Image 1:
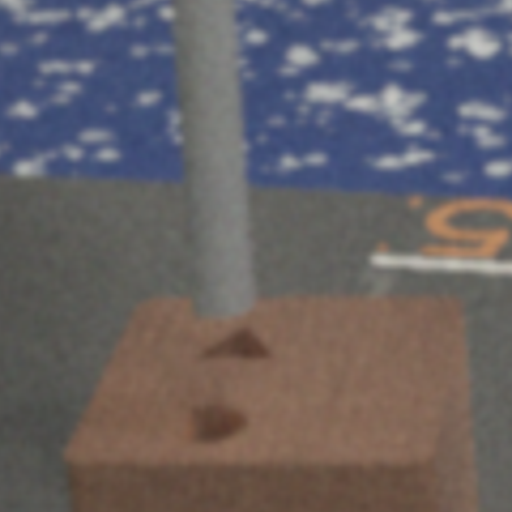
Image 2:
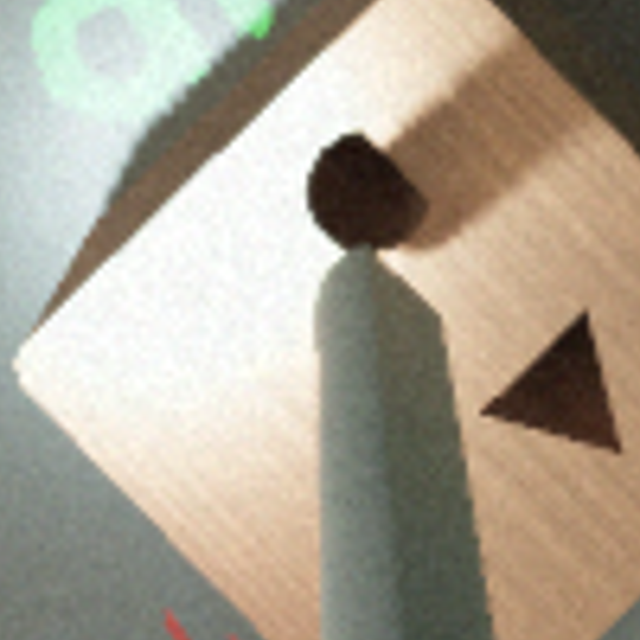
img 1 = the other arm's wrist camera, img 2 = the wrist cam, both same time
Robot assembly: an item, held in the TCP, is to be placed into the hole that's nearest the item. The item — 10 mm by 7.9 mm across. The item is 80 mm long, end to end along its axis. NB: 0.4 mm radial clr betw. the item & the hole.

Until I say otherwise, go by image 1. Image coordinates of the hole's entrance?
(208, 424)
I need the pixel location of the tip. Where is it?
(218, 306)
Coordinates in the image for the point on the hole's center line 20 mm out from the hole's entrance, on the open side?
(196, 289)
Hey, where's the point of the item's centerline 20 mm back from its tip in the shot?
(209, 166)
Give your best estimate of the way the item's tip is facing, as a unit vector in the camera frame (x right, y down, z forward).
[0.07, 0.99, 0.08]
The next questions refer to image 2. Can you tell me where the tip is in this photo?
(378, 305)
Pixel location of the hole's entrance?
(368, 191)
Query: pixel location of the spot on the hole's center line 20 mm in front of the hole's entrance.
(356, 265)
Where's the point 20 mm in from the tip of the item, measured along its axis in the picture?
(390, 424)
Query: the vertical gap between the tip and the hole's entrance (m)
0.016 m
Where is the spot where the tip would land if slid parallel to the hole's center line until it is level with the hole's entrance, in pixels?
(385, 244)
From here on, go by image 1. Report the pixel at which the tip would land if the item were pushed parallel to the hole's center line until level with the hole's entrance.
(228, 409)
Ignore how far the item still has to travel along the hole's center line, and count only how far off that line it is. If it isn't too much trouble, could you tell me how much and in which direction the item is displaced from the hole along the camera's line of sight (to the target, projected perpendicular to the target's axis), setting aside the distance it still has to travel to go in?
4 mm away from the camera
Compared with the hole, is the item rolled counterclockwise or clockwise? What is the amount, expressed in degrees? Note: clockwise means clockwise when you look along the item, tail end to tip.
Counterclockwise, 1 degree
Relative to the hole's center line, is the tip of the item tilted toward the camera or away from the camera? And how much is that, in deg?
Toward, 6 degrees
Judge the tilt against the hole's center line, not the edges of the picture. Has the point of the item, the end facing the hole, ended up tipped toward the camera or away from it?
Toward the camera
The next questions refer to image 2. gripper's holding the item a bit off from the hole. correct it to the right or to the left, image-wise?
to the left
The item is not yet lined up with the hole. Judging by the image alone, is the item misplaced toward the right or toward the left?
Toward the right
